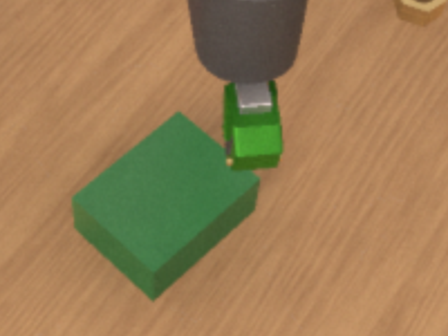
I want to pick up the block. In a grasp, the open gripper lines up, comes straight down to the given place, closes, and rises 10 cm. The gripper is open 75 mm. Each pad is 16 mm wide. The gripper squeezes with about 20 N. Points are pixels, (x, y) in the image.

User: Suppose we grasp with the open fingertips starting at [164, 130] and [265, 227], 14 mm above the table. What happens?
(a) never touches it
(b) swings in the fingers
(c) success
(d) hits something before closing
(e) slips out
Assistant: c
